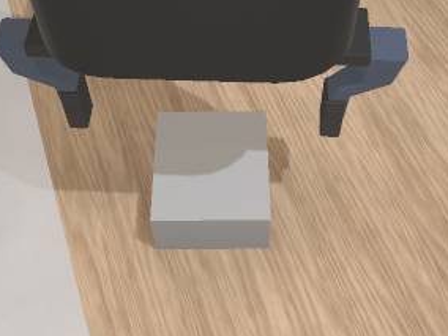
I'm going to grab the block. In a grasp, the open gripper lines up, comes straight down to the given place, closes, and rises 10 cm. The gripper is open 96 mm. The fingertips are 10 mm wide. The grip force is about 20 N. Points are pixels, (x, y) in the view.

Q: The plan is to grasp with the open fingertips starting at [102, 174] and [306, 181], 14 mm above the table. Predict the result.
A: It's held firmly, and lifts cleanly.
